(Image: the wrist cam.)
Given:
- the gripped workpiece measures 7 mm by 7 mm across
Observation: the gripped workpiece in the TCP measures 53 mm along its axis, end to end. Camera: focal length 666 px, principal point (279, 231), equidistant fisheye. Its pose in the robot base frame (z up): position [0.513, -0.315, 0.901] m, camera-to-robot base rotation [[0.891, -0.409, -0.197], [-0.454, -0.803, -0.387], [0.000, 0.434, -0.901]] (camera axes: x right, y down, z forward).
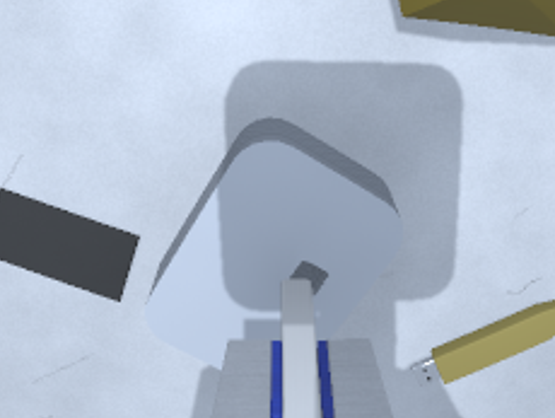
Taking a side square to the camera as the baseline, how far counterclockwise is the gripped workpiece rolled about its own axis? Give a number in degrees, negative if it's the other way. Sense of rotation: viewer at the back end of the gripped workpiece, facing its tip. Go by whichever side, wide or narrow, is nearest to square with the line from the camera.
-3
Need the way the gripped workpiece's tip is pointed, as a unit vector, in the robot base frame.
[0.00, 0.00, -1.00]
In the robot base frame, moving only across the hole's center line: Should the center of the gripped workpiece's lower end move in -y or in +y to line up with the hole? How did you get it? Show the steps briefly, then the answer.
Move right ≈ 3.0 mm, along [0.92, -0.39, 0.00]
Move away from the camera ≈ -2.6 mm, along [-0.39, -0.92, 0.00]
y: 3.0 × -0.39 + -2.6 × -0.92 = 1.2 mm
Final answer: +y
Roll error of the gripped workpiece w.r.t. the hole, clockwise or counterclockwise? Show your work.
Across its tip, its midline runs from (281, 291) to (311, 291)
Matched to the hole, that would run from (283, 285) to (308, 298)
So it's rolled about 32° counterclockwise
Final answer: Counterclockwise
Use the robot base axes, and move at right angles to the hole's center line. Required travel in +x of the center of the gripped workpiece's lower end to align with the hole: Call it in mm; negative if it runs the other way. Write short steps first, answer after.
Move right ≈ 3.0 mm, along [0.92, -0.39, 0.00]
Move away from the camera ≈ -2.6 mm, along [-0.39, -0.92, 0.00]
x: 3.0 × 0.92 + -2.6 × -0.39 = 3.8 mm
Final answer: 3.8
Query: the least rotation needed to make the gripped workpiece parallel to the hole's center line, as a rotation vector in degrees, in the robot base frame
[0, 0, 0]
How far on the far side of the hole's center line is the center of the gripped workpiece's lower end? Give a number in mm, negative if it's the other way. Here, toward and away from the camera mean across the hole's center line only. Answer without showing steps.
2.6
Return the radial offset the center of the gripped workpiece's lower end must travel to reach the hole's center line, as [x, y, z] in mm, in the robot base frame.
[3.8, 1.2, 0.0]
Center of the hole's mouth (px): (308, 278)
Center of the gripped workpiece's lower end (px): (296, 291)
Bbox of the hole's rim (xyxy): [286, 259, 330, 297]
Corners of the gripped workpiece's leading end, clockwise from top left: (281, 279), (311, 278), (310, 304), (281, 304)
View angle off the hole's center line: 30°
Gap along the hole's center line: 1.3 mm
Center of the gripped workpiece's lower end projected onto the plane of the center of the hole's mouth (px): (296, 289)
